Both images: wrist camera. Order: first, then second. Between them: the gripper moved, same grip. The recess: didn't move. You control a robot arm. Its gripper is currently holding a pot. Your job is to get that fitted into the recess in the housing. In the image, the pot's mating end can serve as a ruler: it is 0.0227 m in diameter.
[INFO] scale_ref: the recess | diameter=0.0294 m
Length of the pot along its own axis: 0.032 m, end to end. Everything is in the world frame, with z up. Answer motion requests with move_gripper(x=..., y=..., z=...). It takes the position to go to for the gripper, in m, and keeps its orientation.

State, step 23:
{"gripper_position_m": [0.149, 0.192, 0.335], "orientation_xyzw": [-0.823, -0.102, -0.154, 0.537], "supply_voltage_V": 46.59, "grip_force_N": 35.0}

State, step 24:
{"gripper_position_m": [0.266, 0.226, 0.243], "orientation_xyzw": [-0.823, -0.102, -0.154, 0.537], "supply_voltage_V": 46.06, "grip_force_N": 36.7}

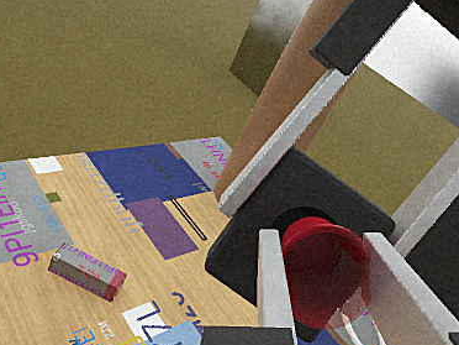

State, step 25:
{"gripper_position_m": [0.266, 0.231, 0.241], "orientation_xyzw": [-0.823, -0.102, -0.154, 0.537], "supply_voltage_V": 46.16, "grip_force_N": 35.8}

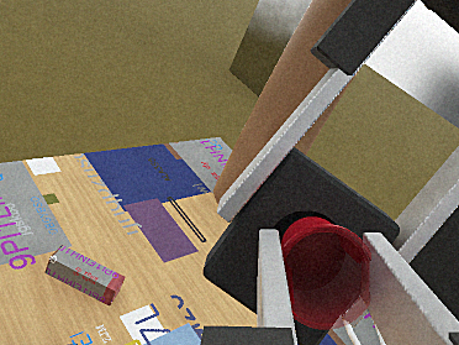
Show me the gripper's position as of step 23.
[0.149, 0.192, 0.335]

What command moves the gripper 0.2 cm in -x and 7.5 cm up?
move_gripper(x=0.264, y=0.231, z=0.316)
